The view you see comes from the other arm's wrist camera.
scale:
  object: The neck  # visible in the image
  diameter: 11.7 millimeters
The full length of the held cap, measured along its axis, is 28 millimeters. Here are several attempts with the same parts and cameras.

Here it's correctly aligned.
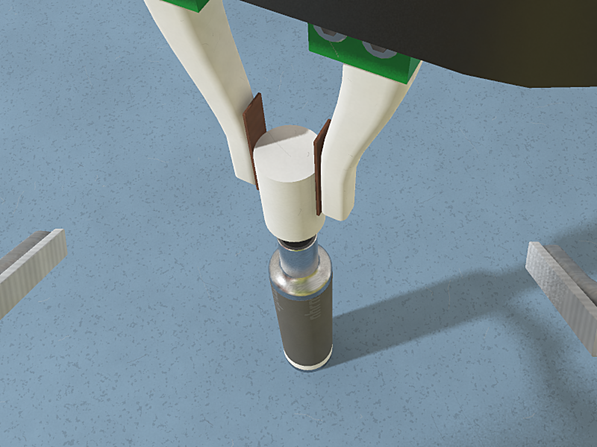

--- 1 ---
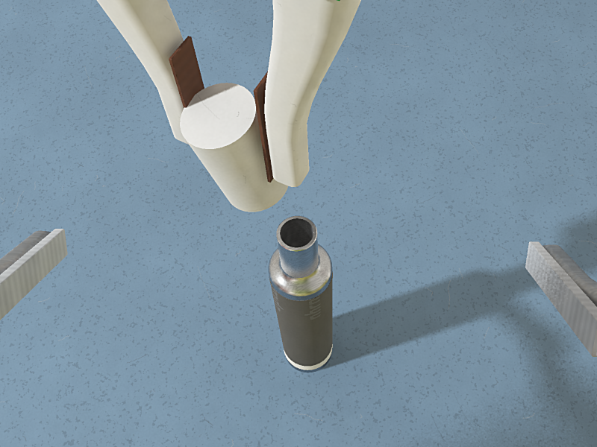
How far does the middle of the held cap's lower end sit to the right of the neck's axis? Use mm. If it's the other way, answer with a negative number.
-8.4
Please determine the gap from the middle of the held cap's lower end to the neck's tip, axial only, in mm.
27.0 mm

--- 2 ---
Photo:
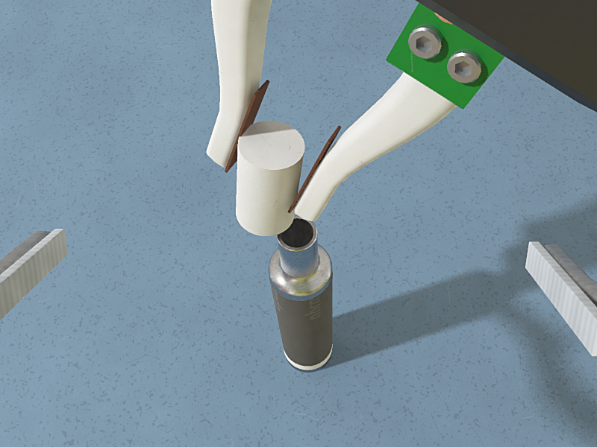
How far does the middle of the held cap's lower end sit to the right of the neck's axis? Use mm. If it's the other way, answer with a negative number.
-8.1
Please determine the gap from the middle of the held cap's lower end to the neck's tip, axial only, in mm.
3.5 mm

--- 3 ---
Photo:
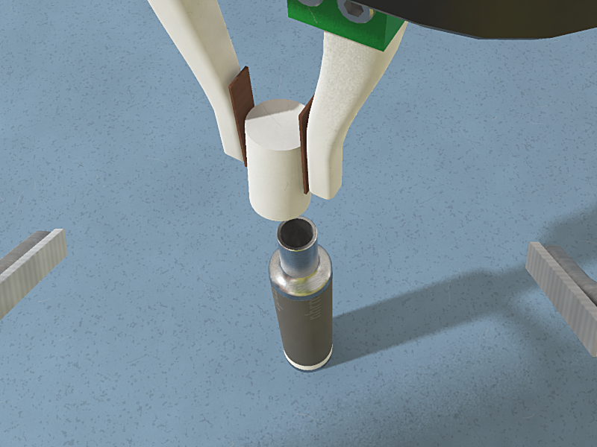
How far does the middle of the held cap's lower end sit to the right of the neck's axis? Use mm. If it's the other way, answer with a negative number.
-3.4
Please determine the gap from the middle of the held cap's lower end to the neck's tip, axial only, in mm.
12.6 mm

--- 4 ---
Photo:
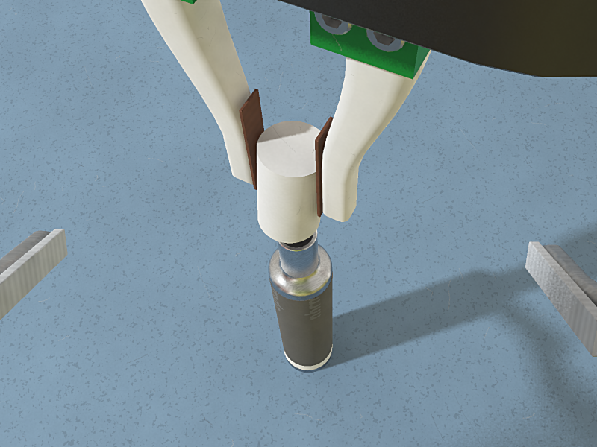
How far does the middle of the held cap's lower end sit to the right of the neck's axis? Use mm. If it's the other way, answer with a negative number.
-1.6
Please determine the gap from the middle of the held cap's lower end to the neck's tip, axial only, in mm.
12.7 mm

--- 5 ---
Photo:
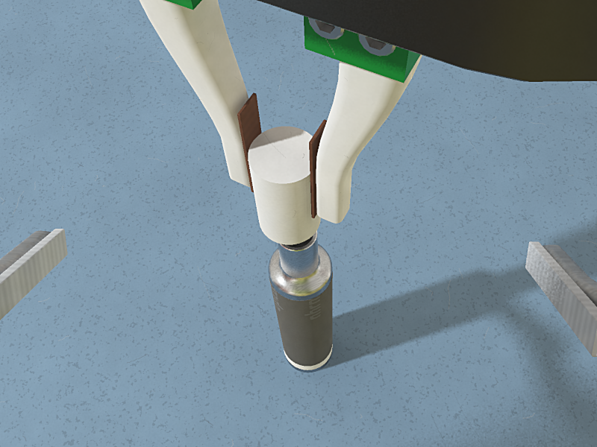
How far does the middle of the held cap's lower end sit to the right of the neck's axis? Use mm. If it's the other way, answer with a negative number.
-1.5
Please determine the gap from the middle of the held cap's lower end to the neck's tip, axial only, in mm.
10.4 mm
